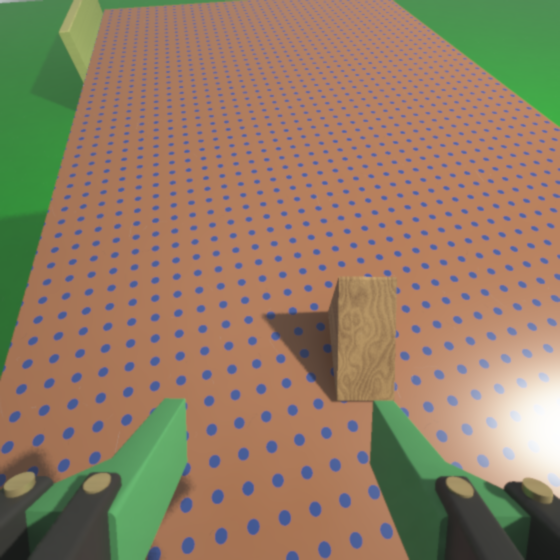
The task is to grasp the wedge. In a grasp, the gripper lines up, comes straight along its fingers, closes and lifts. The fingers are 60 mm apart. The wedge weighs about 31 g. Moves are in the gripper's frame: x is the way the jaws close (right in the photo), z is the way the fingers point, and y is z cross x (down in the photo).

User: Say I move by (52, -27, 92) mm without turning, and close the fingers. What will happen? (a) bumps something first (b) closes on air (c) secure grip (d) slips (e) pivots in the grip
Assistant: c
